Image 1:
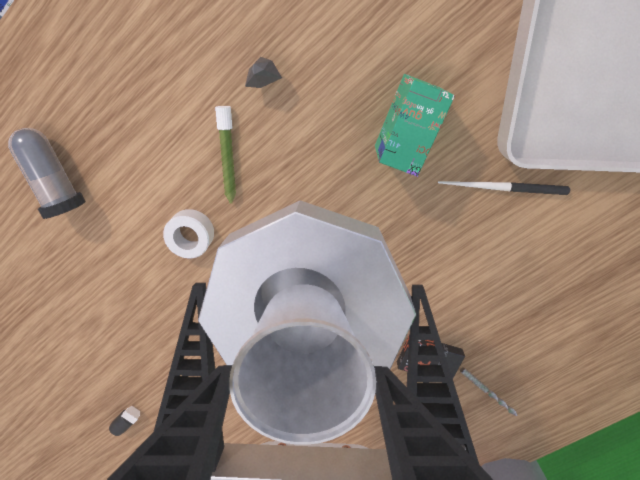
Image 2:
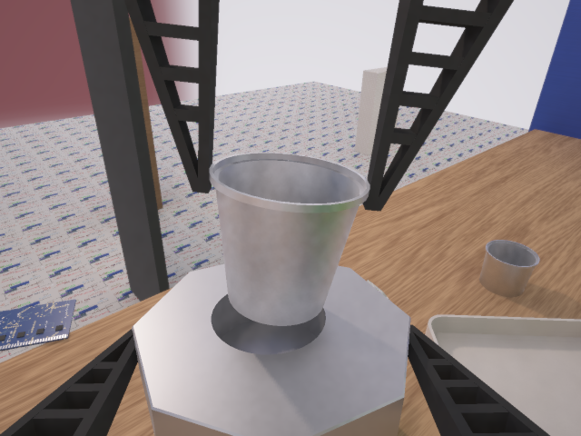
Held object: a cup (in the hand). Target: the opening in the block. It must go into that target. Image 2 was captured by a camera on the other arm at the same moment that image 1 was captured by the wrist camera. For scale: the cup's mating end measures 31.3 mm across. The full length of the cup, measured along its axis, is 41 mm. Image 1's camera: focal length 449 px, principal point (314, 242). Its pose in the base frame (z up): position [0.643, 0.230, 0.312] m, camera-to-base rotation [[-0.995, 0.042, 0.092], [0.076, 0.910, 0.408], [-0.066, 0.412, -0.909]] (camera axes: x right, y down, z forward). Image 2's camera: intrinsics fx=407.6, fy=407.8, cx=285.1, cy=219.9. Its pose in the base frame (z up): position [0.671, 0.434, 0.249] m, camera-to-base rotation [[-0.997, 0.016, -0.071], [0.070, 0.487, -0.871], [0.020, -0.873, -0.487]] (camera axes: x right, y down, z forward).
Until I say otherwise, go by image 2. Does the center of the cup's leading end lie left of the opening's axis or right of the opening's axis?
right
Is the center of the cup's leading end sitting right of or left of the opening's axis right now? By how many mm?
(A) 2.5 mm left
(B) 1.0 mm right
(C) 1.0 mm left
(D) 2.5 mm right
D
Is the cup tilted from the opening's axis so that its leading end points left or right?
left
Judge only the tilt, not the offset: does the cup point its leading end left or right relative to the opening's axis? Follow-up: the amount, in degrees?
5° left
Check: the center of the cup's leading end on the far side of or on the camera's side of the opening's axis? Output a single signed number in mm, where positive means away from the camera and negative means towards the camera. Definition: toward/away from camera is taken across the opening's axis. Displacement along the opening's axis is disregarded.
-0.2
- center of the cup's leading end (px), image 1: (303, 320)
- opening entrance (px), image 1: (299, 310)
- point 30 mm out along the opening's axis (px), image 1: (290, 351)
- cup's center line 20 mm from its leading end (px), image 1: (303, 348)
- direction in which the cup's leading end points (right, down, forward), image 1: [-0.02, -0.33, 0.94]
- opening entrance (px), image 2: (268, 314)
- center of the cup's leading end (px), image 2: (276, 294)
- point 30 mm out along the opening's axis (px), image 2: (268, 233)
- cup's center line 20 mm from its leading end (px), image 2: (282, 240)
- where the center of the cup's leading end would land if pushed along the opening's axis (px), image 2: (276, 314)
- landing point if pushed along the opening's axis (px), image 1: (305, 310)
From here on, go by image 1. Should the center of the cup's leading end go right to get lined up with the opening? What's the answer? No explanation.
no
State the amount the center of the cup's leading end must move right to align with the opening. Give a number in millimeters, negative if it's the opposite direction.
-2.5
